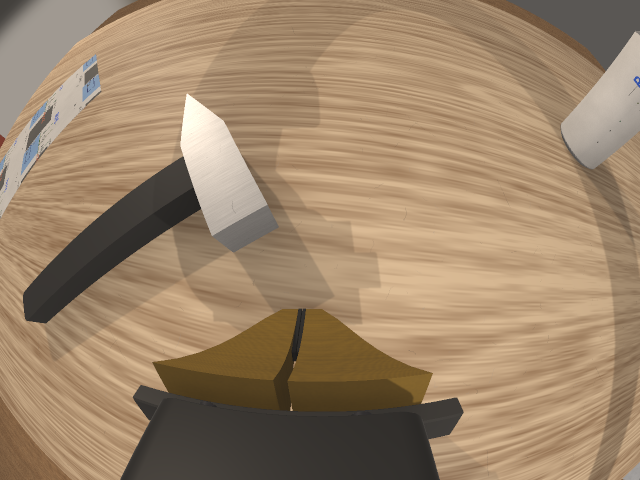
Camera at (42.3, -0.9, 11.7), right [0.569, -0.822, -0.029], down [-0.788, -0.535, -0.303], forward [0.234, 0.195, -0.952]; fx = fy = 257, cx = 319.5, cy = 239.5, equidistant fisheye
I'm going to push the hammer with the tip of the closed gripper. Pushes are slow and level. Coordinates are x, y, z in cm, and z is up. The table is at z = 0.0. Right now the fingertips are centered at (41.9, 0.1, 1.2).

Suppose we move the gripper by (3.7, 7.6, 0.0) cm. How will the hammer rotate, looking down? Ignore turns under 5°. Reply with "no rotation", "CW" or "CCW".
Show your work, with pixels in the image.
The push goes from (302, 312) to (227, 162).
In the image, it goes mostly up.
The center of mass is at (201, 177).
The push's line passes right of the center of mass.
Pushing up, right of the center of mass, turns it counterclockwise.
Answer: CCW

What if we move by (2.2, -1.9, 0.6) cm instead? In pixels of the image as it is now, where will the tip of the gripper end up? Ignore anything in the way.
(374, 293)

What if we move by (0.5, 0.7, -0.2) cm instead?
(296, 294)
